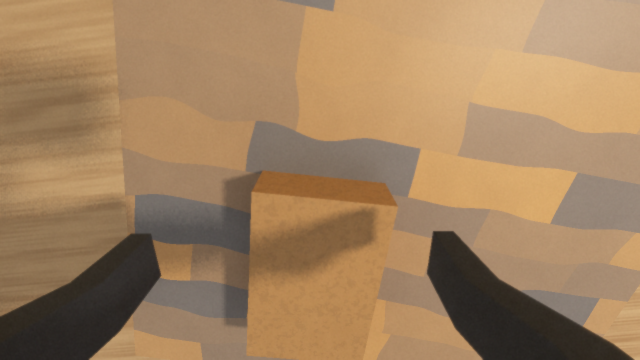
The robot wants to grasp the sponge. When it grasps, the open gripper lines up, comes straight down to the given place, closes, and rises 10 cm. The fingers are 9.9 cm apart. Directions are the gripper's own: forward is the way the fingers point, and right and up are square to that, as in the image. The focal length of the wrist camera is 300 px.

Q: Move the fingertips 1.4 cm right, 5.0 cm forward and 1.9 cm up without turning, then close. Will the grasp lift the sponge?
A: No.
